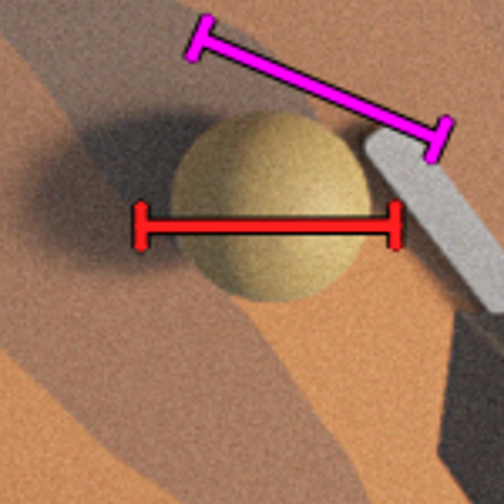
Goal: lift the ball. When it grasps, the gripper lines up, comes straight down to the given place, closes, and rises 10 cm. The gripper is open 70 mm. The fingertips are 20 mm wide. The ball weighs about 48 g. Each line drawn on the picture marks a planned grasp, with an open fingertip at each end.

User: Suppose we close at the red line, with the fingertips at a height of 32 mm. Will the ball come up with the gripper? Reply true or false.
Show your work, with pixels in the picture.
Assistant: Open fingertips: (141, 226) and (395, 225)
Way in: clear.
The fingers overlap it by 22 mm from their tips.
Width at the pads: 51 mm
Once gripped, the pads press on it about 10° from head-on.
Weight: about 48 g
Center of mass: (267, 205), 4 mm horizontally from the middle of where it's gripped
The pads can hold that.
Answer: true
